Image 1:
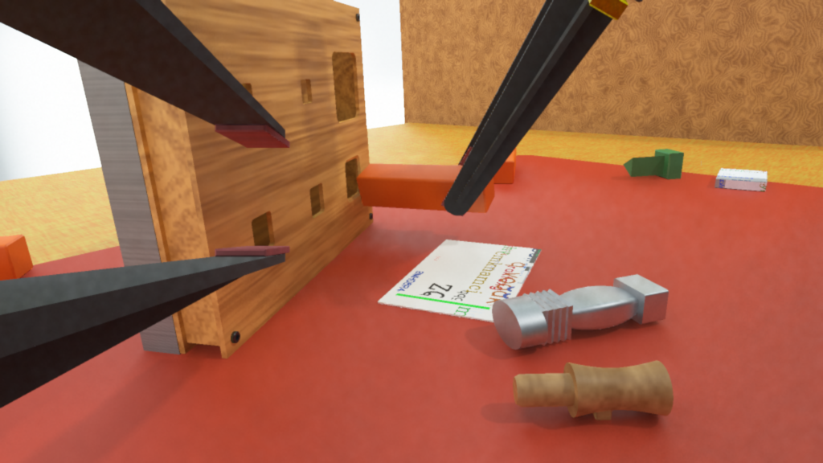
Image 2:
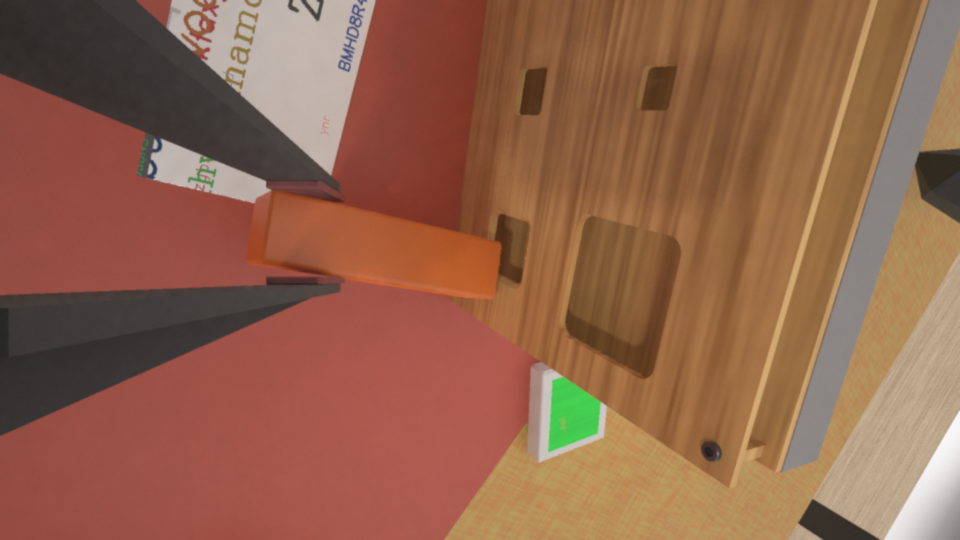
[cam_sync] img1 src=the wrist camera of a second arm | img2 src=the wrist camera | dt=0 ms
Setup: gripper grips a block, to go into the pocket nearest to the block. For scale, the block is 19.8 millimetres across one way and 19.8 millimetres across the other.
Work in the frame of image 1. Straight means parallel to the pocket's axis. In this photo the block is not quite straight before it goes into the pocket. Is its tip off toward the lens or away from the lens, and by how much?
Away from the lens, 9°
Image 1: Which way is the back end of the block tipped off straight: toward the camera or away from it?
The back end is tipped toward the camera.
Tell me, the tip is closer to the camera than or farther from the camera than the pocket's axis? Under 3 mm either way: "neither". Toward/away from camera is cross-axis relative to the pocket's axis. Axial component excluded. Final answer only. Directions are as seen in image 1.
Farther
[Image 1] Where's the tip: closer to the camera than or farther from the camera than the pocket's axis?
Farther
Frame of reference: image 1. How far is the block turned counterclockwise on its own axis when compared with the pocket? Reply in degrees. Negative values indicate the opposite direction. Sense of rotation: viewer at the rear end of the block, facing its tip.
16
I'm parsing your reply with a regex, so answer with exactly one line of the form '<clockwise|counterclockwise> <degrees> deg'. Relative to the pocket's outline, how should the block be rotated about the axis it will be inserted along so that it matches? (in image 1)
clockwise 16 deg
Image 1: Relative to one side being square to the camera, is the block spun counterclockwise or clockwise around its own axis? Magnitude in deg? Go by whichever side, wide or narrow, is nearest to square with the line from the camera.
29° counterclockwise
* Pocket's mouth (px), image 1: (353, 178)
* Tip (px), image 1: (366, 184)
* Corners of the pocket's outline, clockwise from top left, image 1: (345, 163), (358, 157), (361, 191), (348, 200)
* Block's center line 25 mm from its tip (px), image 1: (403, 186)
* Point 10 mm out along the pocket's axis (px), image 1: (370, 178)
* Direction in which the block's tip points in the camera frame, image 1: [-0.92, -0.07, 0.39]
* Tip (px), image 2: (483, 270)
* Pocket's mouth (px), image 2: (505, 247)
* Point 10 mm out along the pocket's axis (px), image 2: (480, 246)
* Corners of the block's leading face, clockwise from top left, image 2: (471, 246), (501, 244), (495, 297), (465, 295)
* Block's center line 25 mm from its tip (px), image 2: (421, 259)
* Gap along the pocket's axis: 3.8 mm
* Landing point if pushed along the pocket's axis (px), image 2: (492, 271)
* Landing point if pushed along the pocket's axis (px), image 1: (360, 184)
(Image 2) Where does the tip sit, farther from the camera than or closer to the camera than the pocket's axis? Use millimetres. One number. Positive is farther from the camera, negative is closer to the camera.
8.1
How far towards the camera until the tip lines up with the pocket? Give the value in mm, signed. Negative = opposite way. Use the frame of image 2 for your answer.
8.1
